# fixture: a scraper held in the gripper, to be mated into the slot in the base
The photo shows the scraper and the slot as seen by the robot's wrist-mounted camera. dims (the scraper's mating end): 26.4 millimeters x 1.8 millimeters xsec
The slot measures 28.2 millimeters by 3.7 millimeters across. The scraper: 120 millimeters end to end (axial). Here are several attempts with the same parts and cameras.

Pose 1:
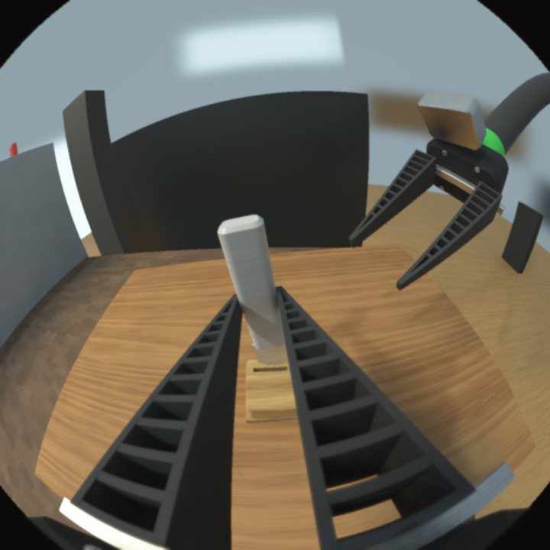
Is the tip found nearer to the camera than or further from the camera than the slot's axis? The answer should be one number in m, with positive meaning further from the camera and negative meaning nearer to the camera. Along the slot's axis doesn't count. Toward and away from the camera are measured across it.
+0.001
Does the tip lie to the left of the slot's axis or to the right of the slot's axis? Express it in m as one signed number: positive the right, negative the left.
+0.004
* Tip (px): [276, 363]
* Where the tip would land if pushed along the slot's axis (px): [275, 368]

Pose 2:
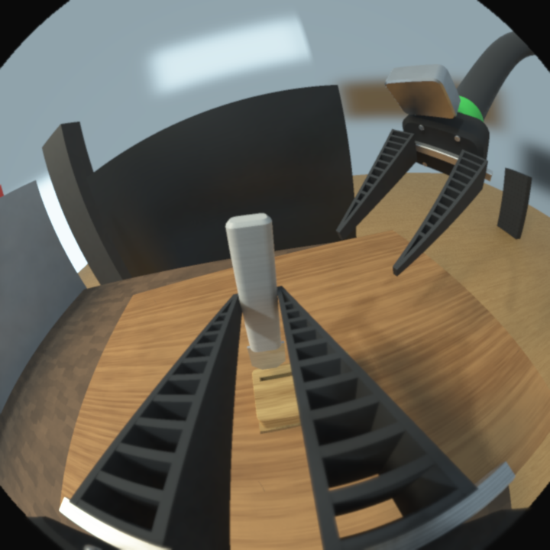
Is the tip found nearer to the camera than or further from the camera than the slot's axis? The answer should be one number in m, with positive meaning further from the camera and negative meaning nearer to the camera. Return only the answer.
+0.005
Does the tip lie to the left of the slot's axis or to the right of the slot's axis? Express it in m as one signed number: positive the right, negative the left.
-0.005
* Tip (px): [269, 368]
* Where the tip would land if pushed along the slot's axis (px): [270, 372]

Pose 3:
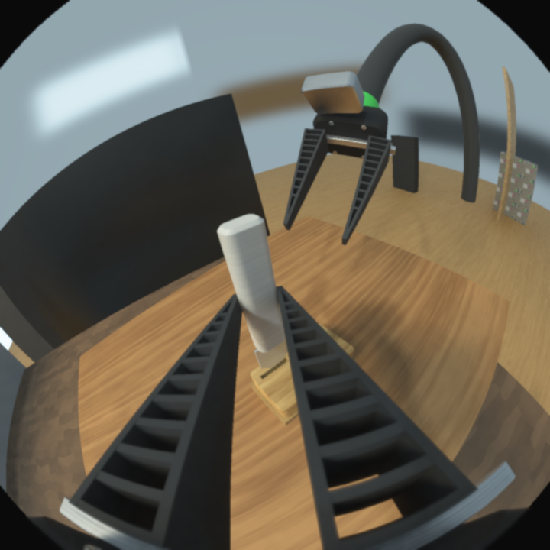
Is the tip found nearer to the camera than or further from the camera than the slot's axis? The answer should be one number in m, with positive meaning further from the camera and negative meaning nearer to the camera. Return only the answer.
-0.003
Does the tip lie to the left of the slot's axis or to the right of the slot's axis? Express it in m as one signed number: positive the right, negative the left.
+0.002
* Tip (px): [276, 363]
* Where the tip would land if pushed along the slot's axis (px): [277, 369]

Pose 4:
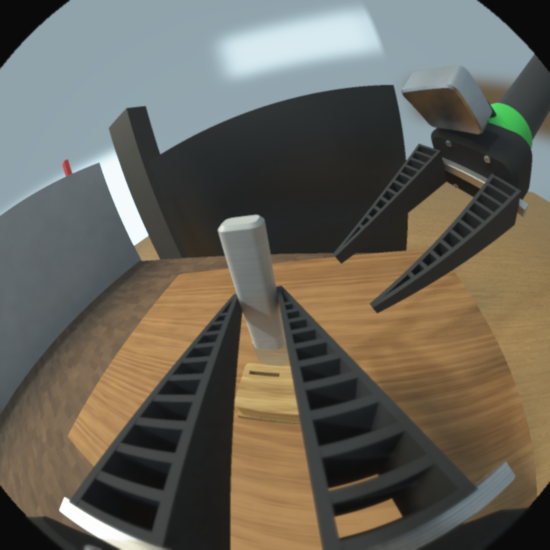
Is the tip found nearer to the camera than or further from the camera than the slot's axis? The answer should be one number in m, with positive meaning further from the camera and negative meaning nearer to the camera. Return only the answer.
-0.010
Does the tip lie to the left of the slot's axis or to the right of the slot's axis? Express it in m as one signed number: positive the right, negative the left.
+0.012
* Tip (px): [275, 365]
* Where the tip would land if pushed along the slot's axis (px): [279, 378]
